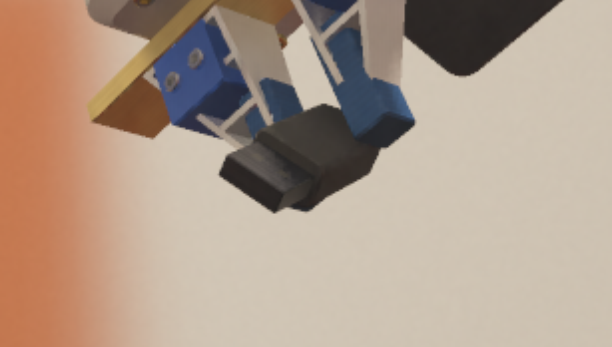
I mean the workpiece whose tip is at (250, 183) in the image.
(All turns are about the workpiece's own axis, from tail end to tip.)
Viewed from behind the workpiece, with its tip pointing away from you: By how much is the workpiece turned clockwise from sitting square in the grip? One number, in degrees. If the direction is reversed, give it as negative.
23
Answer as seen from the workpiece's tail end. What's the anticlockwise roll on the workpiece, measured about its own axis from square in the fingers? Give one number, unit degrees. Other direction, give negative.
-23
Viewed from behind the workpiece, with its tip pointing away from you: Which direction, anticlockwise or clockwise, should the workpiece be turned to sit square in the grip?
anticlockwise
